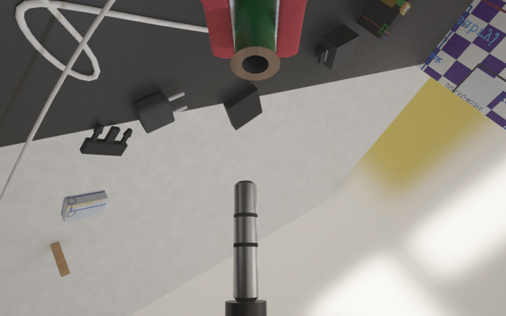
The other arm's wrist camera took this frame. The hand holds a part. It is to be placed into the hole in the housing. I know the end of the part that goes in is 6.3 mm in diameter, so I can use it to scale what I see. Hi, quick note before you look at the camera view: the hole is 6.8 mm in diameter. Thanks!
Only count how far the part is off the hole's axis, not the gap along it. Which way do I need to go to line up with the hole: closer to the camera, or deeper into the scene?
Closer to the camera.

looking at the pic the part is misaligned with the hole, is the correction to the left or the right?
to the right
